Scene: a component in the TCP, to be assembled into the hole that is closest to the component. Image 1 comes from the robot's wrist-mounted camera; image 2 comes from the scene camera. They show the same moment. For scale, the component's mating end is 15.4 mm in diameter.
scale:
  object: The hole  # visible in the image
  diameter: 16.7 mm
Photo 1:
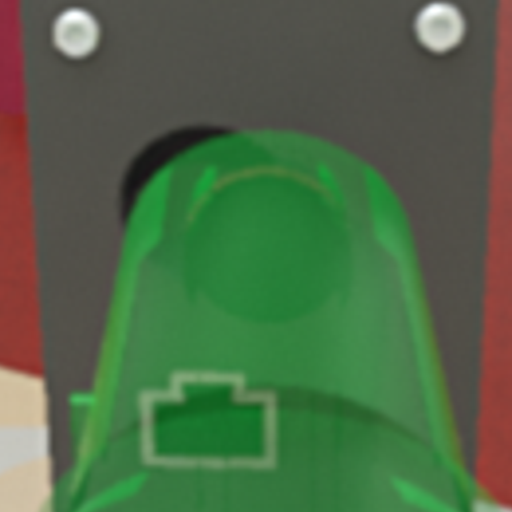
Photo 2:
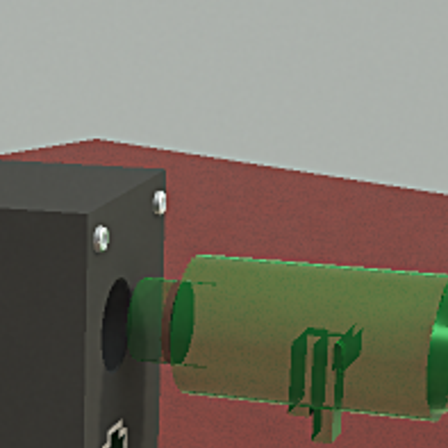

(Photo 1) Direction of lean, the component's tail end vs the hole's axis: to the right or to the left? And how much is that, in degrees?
1° left

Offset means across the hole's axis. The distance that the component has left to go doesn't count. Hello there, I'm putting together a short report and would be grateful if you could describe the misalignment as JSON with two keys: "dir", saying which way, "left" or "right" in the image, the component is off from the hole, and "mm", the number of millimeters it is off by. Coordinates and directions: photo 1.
{"dir": "right", "mm": 6}

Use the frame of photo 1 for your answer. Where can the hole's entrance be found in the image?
(203, 206)

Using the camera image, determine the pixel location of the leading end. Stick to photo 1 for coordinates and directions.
(267, 215)

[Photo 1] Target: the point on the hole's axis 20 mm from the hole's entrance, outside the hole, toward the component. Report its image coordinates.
(198, 295)

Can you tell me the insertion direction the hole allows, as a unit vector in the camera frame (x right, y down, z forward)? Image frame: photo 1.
[0.10, -0.34, 0.94]

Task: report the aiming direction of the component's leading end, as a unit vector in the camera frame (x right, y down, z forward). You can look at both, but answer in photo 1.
[0.12, -0.34, 0.93]

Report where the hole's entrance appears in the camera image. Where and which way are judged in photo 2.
(116, 325)

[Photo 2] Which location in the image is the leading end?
(139, 318)

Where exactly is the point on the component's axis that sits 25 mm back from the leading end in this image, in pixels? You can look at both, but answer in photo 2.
(273, 331)

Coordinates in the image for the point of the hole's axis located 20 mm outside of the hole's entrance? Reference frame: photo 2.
(224, 335)

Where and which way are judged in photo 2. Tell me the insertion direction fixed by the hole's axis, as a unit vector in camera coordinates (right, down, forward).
[-0.89, -0.12, 0.44]

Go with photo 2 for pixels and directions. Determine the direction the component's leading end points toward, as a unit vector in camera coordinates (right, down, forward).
[-0.88, -0.12, 0.45]

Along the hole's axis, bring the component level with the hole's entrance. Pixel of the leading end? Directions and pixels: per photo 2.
(127, 317)

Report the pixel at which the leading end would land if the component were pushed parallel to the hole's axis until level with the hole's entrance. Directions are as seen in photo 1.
(266, 206)
